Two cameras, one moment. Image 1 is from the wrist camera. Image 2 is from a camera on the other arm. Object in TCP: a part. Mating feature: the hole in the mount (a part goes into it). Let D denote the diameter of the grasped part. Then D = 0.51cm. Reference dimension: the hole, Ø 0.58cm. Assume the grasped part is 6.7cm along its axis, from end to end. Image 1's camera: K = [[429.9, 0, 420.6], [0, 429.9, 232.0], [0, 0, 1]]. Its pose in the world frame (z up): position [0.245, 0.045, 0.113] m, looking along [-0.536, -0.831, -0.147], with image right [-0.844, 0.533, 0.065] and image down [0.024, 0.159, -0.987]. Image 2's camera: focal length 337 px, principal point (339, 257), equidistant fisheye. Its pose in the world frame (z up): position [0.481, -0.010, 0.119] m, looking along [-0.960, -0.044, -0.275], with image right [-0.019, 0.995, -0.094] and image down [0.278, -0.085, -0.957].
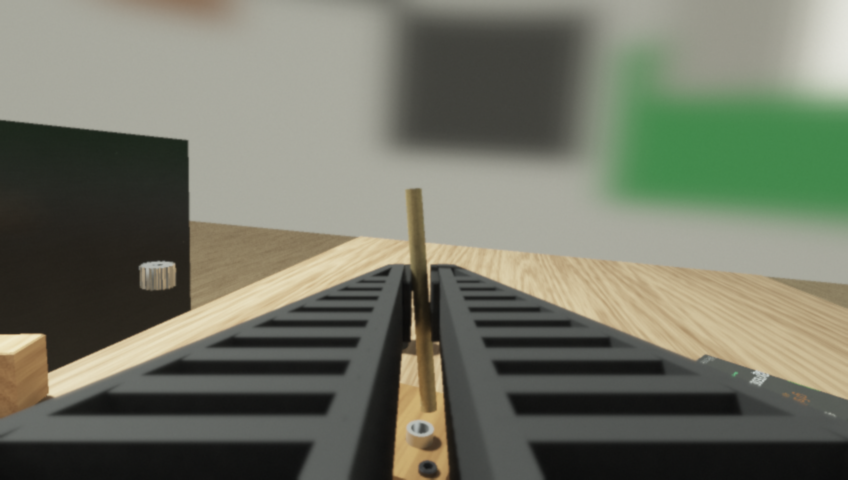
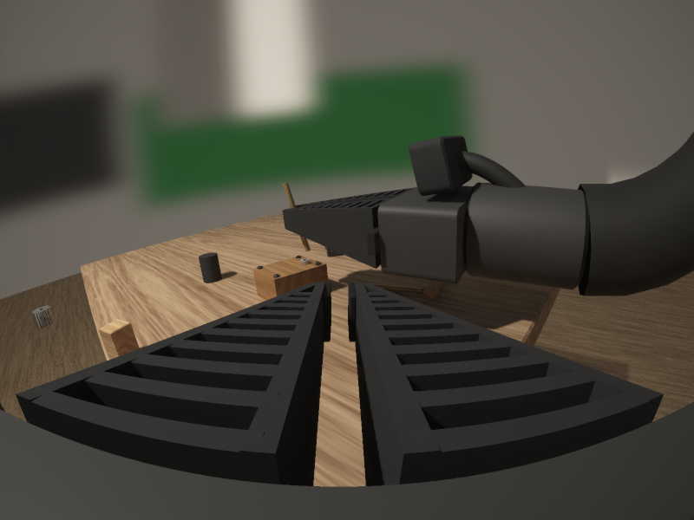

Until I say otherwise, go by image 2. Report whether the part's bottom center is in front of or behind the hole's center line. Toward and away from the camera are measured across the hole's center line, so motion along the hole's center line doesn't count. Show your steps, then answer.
Image 2: bottom at (308, 250), hole at (304, 259)
Image 1: bottom at (428, 409), hole at (420, 428)
Let g be the gap along the axis, d the offset away from image 2's camera, and s the offset to the right in image 2
s ≈ 4.3 mm
In image 2 it looks 8.1 mm out along the axis: 0.96 g + 0.27 d = 8.1
In image 1 it looks 2.2 mm across the axis (right is positive): 0.73 d + 0.68 s = 2.2
Solving: g = 8.7 mm, d = -1.0 mm
=> In front
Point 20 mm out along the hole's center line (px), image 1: (424, 368)
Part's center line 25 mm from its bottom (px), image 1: (423, 326)
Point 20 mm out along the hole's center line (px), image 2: (302, 239)
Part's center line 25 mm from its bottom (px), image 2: (299, 226)
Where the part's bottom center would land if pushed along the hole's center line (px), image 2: (309, 259)
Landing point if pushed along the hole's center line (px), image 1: (426, 436)
